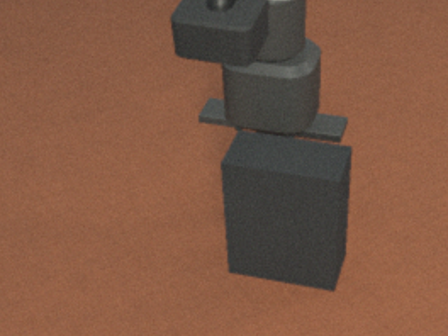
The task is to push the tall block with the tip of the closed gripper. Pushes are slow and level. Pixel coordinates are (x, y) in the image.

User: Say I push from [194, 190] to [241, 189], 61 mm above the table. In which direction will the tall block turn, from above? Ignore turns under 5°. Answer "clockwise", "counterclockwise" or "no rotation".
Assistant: no rotation
